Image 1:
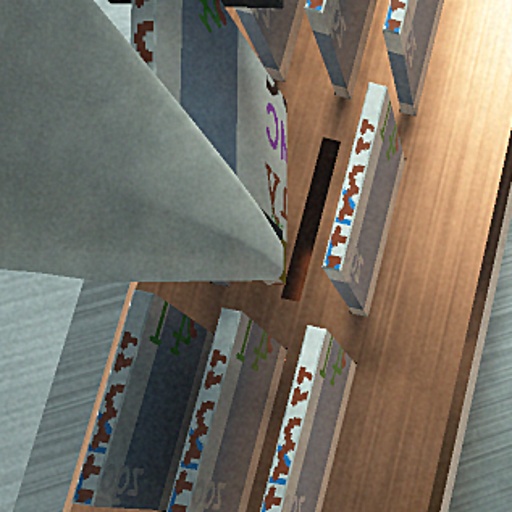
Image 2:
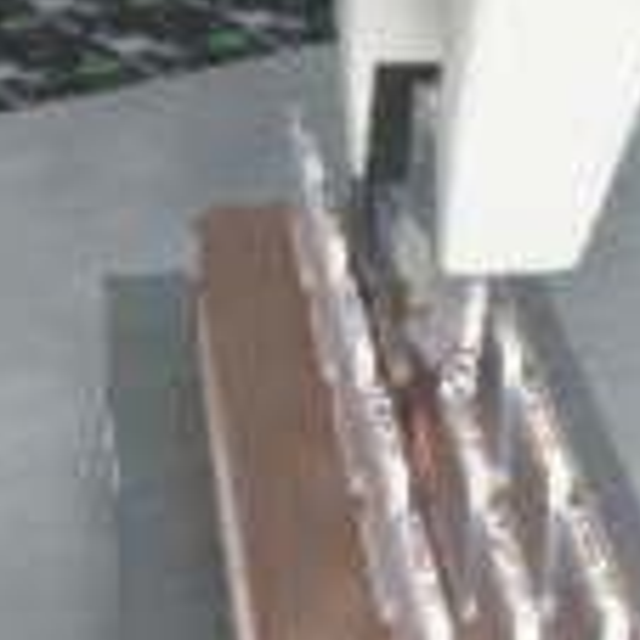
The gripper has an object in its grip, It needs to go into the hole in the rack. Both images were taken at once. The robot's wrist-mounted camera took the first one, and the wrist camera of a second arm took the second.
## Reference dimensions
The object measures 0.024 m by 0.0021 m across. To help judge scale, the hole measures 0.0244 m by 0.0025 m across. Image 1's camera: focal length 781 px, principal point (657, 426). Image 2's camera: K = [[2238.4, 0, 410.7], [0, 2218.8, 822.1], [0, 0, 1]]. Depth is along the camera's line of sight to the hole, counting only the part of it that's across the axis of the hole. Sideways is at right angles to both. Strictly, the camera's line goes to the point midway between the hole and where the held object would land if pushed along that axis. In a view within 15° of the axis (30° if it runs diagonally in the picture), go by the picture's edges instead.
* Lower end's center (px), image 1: (278, 192)
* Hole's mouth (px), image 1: (311, 218)
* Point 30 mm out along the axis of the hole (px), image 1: (245, 106)
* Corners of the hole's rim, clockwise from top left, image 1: (322, 137), (340, 141), (299, 302), (280, 298)
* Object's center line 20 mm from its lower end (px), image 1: (206, 109)
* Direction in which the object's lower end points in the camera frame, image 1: [-0.12, 0.12, 0.99]
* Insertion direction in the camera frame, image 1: [-0.20, 0.13, 0.97]
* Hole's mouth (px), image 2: (420, 444)
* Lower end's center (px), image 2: (429, 356)
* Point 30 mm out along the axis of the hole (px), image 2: (430, 231)
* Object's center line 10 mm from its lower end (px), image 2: (438, 284)
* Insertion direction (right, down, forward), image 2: [-0.04, 0.79, 0.61]
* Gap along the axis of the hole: 12.0 mm
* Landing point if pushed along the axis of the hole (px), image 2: (425, 438)
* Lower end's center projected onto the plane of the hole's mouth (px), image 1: (301, 228)
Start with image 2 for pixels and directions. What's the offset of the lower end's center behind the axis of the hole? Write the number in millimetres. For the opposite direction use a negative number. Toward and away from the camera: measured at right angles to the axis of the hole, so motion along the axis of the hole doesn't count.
1.9
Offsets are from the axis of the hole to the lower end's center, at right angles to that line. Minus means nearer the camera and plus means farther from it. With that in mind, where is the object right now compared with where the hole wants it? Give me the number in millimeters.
+1.9 mm
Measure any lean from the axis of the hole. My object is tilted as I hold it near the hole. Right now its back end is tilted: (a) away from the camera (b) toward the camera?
a
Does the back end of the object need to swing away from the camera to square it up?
No
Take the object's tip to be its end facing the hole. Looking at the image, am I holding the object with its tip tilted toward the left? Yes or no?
Yes
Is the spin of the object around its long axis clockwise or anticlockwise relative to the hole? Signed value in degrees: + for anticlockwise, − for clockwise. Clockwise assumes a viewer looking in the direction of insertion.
13
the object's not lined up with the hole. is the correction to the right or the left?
to the left
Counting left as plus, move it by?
0.6 mm
